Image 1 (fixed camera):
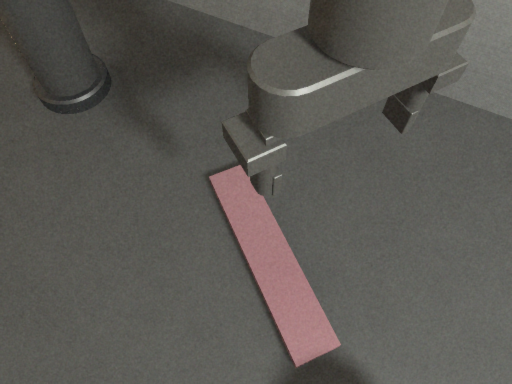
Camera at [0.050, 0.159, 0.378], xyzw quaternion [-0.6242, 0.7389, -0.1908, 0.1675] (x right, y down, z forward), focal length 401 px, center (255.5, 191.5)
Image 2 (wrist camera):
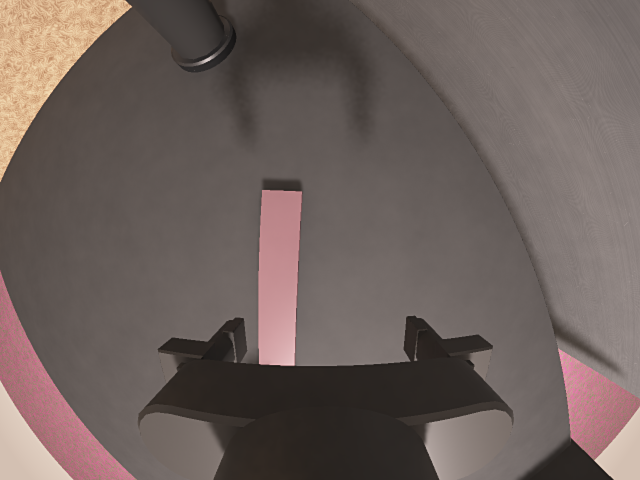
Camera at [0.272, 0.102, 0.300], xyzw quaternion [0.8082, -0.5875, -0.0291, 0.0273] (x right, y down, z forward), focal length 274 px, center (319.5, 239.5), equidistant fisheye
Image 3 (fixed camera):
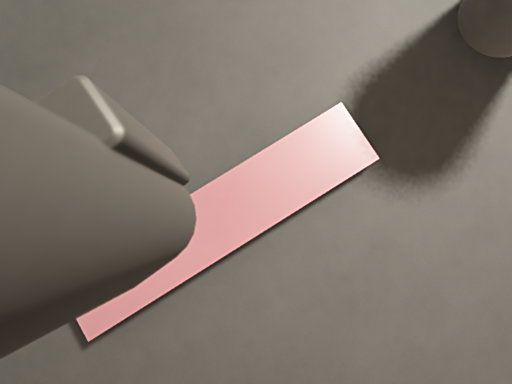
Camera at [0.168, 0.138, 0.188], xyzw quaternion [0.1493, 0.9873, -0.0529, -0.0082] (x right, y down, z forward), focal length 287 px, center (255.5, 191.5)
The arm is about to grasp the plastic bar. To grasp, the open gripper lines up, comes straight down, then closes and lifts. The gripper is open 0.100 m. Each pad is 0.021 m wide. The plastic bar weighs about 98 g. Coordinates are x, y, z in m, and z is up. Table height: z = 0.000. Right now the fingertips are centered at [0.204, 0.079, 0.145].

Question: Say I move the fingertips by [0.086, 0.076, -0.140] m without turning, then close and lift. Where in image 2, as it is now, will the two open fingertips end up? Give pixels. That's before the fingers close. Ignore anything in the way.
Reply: [239, 189] and [329, 186]

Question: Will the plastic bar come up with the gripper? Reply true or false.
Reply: true

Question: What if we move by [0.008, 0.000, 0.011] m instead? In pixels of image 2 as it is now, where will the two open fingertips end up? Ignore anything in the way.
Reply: [243, 331] and [414, 329]

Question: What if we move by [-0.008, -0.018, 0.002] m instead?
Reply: [268, 355] and [424, 351]

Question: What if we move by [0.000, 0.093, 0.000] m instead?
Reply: [129, 283] and [260, 290]

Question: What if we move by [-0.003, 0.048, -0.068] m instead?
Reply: [215, 287] and [328, 288]
